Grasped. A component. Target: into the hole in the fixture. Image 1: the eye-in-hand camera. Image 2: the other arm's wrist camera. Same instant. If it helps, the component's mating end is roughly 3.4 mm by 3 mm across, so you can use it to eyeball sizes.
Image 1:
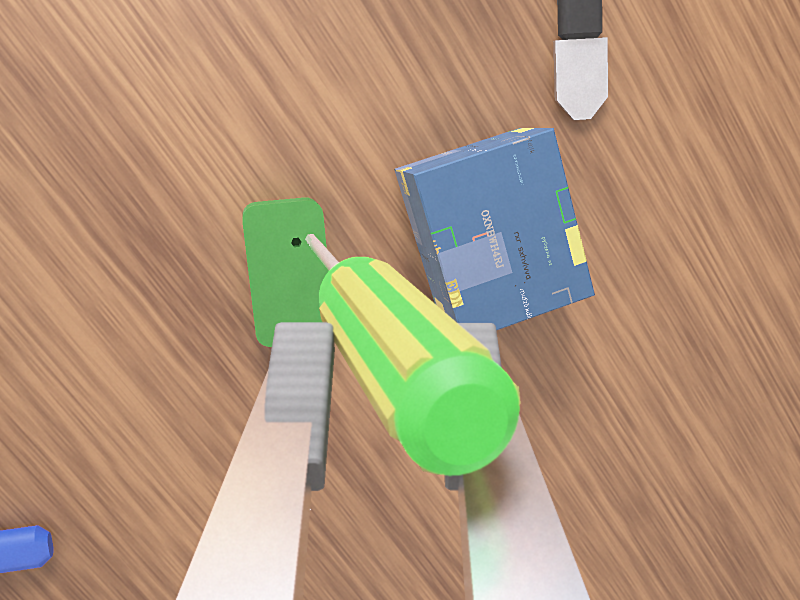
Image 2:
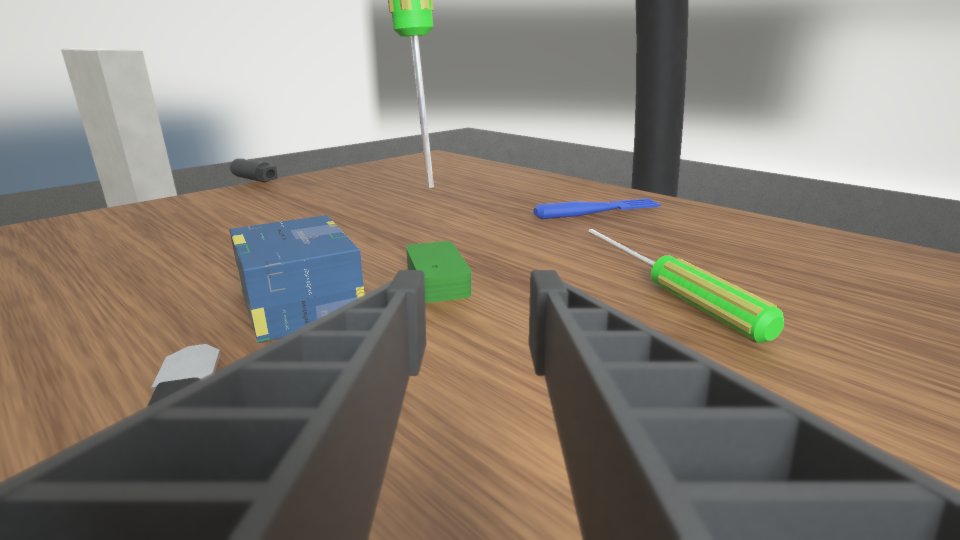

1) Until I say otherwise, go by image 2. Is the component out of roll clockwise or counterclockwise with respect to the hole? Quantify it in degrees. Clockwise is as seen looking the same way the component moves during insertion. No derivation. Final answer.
2.8° clockwise
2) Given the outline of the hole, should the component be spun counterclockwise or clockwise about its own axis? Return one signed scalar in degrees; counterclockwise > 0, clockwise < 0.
+2.8
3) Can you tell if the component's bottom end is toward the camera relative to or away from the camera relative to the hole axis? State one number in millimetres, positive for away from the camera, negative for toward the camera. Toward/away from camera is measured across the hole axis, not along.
-7.7
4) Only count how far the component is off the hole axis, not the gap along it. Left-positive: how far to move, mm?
-0.8 mm
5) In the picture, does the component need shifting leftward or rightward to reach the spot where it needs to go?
It needs shifting rightward.
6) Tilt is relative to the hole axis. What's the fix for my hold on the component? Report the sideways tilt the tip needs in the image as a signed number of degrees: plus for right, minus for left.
-4.1°
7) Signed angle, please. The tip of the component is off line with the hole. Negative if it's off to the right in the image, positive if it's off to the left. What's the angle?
-4.1°
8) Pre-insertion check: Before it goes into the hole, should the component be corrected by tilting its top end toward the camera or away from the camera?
Its top end should be tilted 2.1° toward the camera.
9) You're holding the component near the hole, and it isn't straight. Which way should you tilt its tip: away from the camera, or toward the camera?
away
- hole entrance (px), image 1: (296, 242)
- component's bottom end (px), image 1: (310, 238)
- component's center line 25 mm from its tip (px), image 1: (323, 254)
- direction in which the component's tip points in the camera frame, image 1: [-0.25, -0.25, 0.94]
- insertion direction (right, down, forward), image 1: [-0.18, -0.20, 0.96]
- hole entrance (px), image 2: (434, 266)
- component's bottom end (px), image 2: (430, 187)
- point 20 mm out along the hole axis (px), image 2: (433, 232)
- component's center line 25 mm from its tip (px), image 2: (425, 137)
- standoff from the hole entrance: 47.1 mm
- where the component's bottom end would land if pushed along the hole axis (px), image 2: (433, 271)
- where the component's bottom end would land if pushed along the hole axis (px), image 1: (300, 221)
